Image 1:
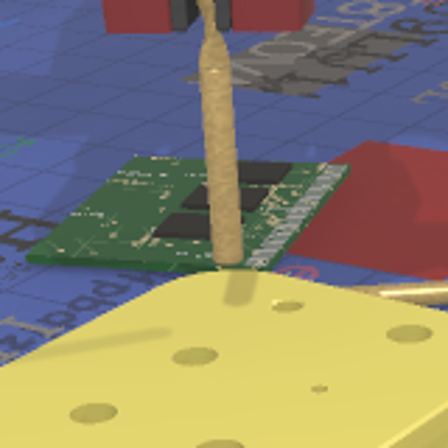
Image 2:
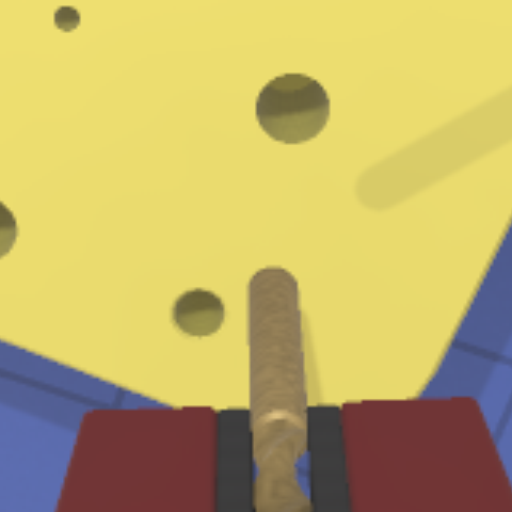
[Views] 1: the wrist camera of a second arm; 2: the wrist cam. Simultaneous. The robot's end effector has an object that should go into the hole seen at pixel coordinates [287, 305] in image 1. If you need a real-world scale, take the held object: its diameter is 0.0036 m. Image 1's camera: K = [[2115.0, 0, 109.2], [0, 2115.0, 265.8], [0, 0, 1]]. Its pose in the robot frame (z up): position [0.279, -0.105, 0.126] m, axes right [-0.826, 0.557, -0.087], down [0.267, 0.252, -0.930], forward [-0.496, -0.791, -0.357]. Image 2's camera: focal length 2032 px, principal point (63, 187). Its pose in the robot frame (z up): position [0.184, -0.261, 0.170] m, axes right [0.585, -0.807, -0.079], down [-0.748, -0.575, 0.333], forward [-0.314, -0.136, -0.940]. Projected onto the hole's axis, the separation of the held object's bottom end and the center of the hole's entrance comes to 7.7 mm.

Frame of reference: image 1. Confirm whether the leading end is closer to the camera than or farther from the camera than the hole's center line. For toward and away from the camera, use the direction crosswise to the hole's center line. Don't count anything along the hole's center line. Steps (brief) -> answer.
Image 1: leading end at (228, 261), hole at (287, 305)
Image 2: leading end at (272, 288), hole at (199, 315)
Let g be the gap along the axis, d the offset away from image 1's camera, and s the offset to the right in image 1
s ≈ -6.7 mm
In image 1 it looks 5.7 mm out along the axis: 0.92 g + 0.38 d + 0.01 s = 5.7
In image 2 it looks -2.2 mm out along the axis: 0.39 g + 0.87 d + 0.29 s = -2.2
Solving: g = 7.8 mm, d = -3.8 mm
Answer: Closer

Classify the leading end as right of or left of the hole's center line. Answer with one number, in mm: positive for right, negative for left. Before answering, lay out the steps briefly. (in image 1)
Leading end at (228, 261), hole at (287, 305)
Gap along the axis ≈ 7.7 mm
Pushed straight in, it lands at (232, 320)
Its miss has a component of 55.2 px left
Scale that way ≈ 8.29 px/mm
Offset = 55.2 / 8.29 = 6.7 mm
Answer: -6.7
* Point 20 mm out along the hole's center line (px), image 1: (277, 149)
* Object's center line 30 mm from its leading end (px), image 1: (211, 15)
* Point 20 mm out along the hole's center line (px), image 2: (194, 432)
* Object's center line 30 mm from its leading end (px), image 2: (282, 486)
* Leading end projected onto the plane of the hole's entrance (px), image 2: (271, 249)
